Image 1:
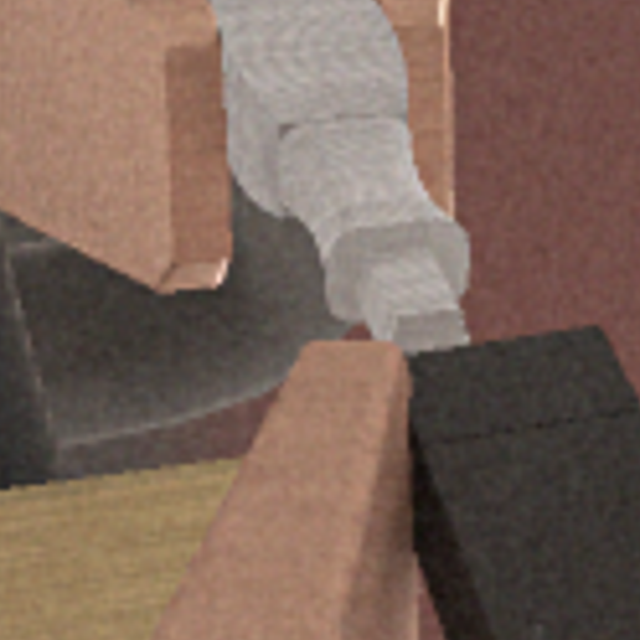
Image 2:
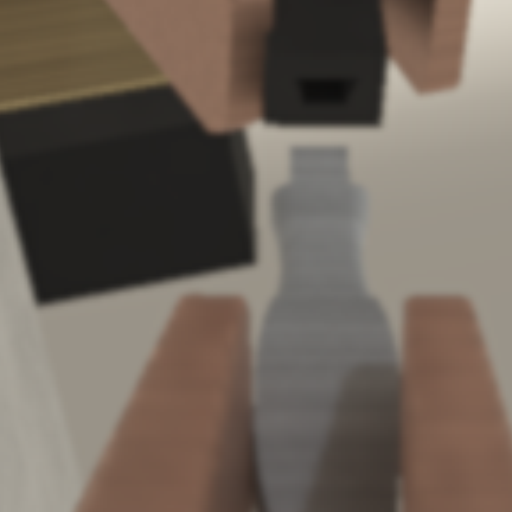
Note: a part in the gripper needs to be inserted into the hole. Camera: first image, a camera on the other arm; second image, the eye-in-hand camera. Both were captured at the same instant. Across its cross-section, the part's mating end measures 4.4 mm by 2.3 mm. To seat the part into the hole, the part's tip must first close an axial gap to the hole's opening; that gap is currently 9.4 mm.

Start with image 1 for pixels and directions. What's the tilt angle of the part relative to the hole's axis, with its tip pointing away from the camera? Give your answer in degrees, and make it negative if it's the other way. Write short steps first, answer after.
Tip at [428, 331]
30 mm back along its center line: [298, 72]
If it were straight, that would be at [319, 70]
The difference has a component of 6.4 px closer to the camera
At about 15.51 px/mm, that's 6.4 / 15.51 = 0.4 mm
Its rear end leans asin(0.4 / 30) = 1° that way, so its tip points farther from the camera
=> 1
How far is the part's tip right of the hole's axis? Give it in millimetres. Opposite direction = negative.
-1.5
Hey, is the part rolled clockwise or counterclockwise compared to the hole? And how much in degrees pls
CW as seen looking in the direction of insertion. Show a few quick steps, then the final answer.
Across its tip, its midline runs from [385, 337] to [471, 325]
Matched to the hole, that would run from [385, 339] to [470, 323]
So it's rolled about 2° counterclockwise
=> Counterclockwise, 2 deg
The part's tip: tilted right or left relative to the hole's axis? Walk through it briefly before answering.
Tip at [428, 331]
30 mm back along its center line: [298, 72]
If it were straight, that would be at [319, 70]
The difference has a component of 20.0 px left
At about 17.54 px/mm, that's 20.0 / 17.54 = 1.1 mm
Its rear end leans asin(1.1 / 30) = 2° that way, so its tip points right
=> Right
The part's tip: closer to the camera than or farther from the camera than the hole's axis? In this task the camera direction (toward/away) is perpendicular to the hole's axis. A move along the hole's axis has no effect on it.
Farther
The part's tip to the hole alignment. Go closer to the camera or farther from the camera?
Closer
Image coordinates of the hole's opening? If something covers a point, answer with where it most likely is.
[496, 410]
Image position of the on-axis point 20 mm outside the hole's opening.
[407, 206]
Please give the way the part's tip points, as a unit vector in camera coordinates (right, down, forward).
[0.33, 0.40, -0.86]
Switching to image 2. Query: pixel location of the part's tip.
[318, 156]
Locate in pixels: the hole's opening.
[325, 91]
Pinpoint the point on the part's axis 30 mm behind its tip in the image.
[327, 460]
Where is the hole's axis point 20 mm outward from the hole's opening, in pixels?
[342, 263]
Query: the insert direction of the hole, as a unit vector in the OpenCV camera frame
[-0.10, -0.60, 0.79]
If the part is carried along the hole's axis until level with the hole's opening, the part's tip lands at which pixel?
[311, 80]
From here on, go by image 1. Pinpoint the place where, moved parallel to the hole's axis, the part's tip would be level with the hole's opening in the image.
[471, 435]
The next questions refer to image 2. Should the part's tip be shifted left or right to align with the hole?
Right
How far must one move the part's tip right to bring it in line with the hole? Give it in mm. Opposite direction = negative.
1.0
